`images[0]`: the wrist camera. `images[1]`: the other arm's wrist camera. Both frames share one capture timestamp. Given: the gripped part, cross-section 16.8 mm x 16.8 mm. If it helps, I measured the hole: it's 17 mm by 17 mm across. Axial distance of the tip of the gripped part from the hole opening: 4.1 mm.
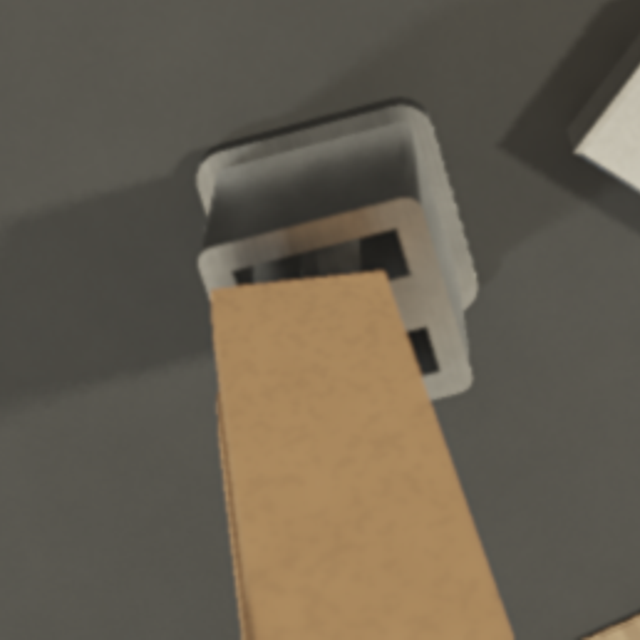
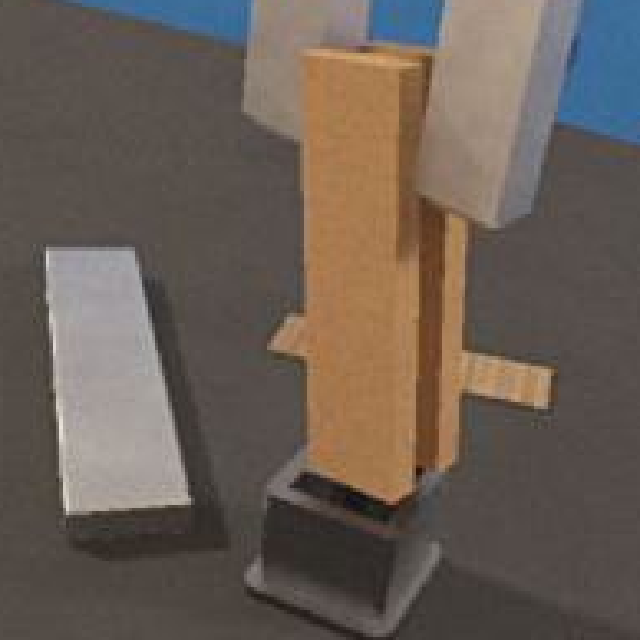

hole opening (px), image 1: (337, 322)
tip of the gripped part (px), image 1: (300, 355)
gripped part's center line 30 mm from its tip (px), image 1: (347, 566)
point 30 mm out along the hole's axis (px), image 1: (333, 519)
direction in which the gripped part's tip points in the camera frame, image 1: [-0.19, -0.31, 0.93]
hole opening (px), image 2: (359, 477)
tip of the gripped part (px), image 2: (383, 464)
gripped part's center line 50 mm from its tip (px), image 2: (387, 154)
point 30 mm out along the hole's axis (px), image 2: (382, 316)
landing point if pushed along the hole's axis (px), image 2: (380, 484)
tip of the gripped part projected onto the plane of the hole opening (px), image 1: (302, 333)
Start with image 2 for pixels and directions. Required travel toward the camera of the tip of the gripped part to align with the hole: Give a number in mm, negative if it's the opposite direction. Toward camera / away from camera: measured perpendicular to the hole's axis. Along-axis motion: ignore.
-1.1
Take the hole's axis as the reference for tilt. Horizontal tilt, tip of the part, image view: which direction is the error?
Right
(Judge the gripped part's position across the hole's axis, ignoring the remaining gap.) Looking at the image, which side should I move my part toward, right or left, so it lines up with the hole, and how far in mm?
Left, 3.6 mm
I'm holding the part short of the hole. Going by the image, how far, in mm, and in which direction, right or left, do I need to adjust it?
3.6 mm, left
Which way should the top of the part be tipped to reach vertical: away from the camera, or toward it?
toward
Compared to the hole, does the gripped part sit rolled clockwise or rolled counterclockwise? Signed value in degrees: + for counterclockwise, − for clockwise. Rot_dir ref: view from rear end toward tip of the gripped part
-15
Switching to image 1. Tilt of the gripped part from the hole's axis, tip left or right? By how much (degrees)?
left, 9 deg
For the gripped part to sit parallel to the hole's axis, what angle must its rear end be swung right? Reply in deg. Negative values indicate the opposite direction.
-9
